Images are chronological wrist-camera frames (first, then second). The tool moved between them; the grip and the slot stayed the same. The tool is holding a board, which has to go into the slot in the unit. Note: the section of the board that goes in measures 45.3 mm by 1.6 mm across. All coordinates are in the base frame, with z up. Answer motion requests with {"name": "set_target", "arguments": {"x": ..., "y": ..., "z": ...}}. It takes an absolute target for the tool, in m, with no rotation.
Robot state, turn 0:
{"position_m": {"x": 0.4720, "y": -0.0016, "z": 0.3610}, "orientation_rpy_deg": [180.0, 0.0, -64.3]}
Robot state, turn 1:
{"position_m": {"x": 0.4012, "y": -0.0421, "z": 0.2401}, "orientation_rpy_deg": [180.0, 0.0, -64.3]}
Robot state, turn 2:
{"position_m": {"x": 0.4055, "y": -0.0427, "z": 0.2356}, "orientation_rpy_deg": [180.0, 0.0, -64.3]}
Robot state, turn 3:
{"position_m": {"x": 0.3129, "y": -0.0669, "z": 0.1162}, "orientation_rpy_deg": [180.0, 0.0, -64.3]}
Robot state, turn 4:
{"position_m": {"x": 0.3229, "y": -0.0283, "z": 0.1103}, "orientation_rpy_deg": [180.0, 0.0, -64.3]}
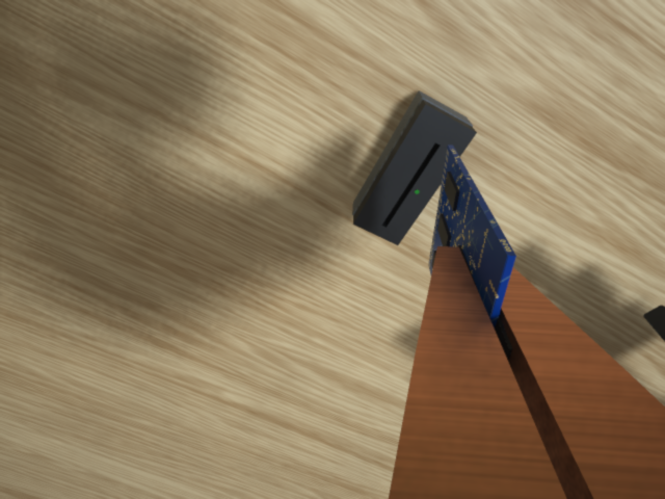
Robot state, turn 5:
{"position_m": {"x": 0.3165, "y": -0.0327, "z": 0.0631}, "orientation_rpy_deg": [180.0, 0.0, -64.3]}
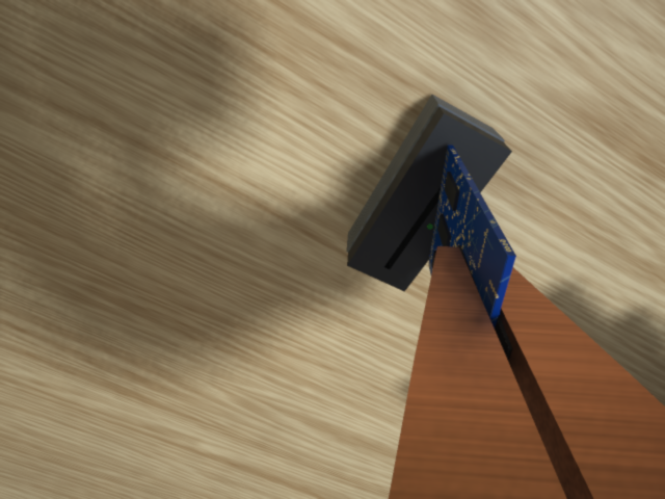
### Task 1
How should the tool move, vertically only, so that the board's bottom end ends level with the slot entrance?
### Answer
{"name": "set_target", "arguments": {"x": 0.3165, "y": -0.0327, "z": 0.0619}}
